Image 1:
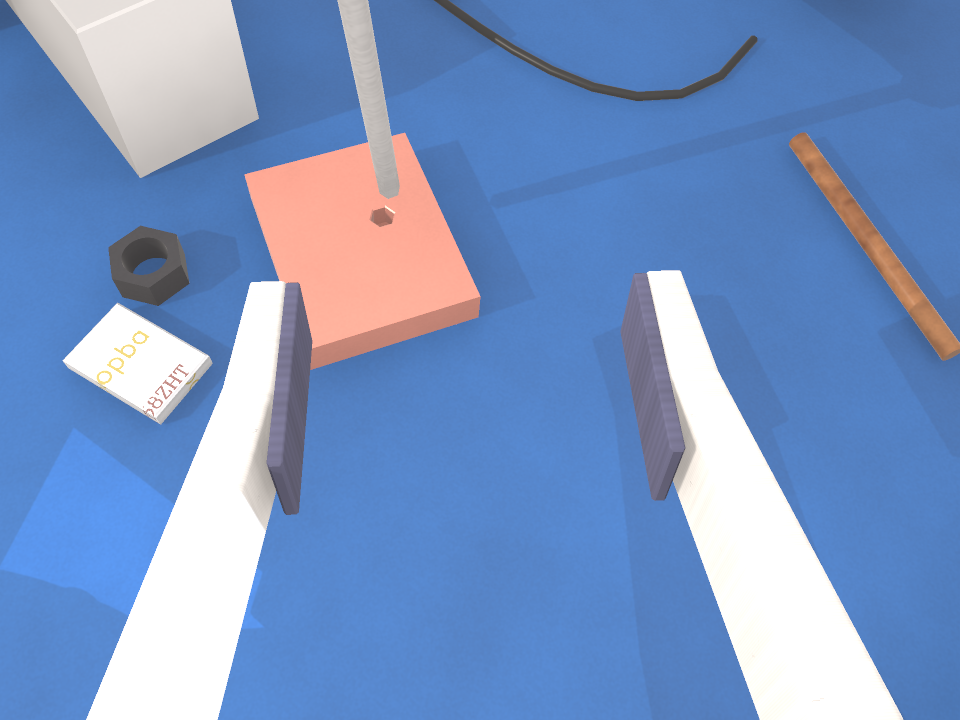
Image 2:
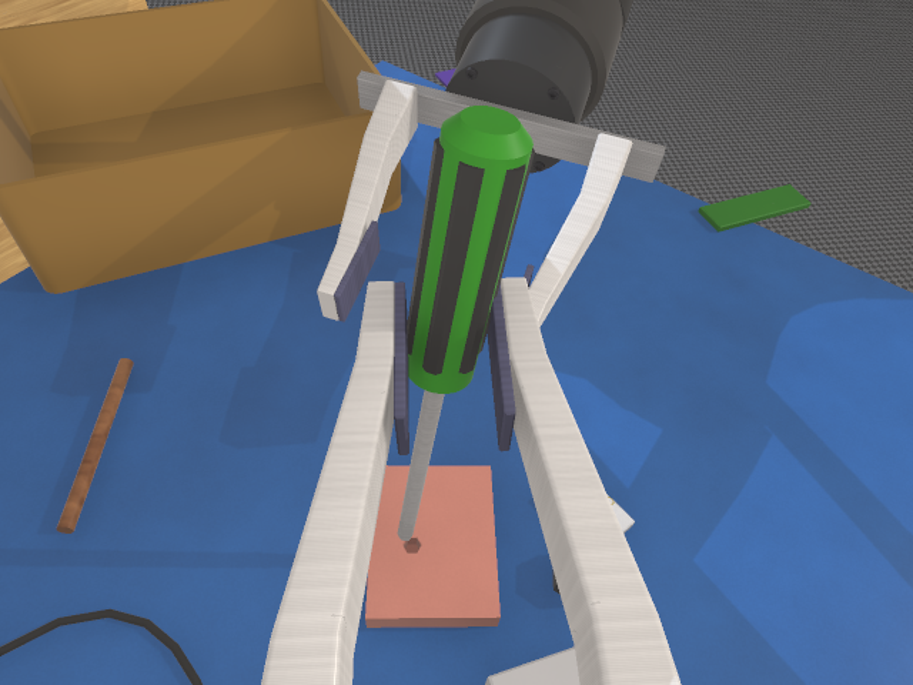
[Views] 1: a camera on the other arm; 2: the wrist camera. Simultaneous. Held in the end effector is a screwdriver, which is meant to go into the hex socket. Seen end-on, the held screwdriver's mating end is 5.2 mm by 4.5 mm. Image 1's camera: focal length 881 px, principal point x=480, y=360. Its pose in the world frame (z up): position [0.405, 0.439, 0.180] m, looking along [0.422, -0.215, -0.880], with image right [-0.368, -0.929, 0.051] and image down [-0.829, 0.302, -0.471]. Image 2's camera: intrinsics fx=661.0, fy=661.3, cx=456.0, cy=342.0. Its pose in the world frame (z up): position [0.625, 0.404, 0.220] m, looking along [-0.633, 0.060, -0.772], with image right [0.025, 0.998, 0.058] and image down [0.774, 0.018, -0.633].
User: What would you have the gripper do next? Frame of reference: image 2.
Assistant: Swing the screwdriver's back end 6° to the left and 6° nearer to the camera, pivoting on its bottom. Move the screwdriver 2 mm to the right. Then slide it straight in.

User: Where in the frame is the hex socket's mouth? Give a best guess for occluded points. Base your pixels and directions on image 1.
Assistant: x=382, y=216

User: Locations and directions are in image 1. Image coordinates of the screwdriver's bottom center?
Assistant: x=389, y=190

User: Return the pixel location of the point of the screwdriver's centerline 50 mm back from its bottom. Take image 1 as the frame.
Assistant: x=362, y=49

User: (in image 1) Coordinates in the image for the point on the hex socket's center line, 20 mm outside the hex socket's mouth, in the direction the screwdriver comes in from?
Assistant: x=378, y=162

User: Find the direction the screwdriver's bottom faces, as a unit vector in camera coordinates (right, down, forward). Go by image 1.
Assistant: [0.01, 0.35, 0.94]

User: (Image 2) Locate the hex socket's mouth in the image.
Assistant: x=412, y=544

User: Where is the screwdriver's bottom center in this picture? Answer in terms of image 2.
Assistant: x=405, y=534

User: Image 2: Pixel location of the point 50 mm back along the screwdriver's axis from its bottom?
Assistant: x=424, y=442

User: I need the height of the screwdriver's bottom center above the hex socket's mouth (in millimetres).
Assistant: 9 mm

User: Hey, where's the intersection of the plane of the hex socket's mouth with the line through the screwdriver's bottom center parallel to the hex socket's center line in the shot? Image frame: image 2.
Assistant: x=405, y=545

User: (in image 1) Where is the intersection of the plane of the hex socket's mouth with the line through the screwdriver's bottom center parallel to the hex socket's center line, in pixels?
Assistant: x=391, y=213

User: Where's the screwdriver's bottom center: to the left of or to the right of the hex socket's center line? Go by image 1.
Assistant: right

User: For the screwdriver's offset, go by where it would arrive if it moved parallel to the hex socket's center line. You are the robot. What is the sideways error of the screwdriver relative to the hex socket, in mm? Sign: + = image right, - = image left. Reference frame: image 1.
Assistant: +2 mm
